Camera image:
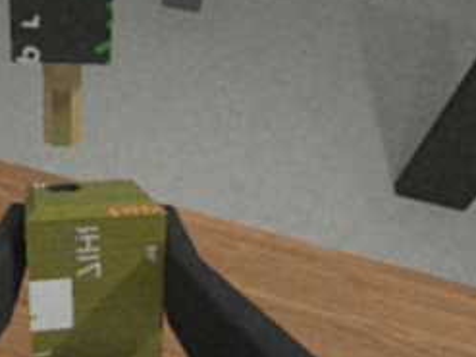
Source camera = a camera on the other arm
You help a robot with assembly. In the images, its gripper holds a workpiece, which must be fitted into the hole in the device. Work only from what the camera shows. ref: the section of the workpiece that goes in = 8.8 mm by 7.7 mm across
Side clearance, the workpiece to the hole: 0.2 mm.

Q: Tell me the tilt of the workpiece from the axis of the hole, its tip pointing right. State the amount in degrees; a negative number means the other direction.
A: -2

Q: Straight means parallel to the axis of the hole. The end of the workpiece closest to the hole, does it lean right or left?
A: It leans left.

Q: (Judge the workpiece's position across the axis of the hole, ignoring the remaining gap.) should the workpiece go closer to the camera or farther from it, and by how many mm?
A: farther from the camera, 4.4 mm

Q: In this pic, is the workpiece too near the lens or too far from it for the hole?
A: Too near

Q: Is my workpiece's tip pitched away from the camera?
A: Yes.

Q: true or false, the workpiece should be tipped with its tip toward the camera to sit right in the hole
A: true

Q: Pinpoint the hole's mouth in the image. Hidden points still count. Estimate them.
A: (63, 187)

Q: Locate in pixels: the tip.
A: (62, 141)

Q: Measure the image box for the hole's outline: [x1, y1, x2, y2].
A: [46, 183, 80, 192]

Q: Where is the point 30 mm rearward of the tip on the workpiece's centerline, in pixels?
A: (62, 7)

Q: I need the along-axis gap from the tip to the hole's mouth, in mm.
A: 12.4 mm

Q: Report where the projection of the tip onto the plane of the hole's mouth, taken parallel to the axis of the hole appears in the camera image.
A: (63, 192)
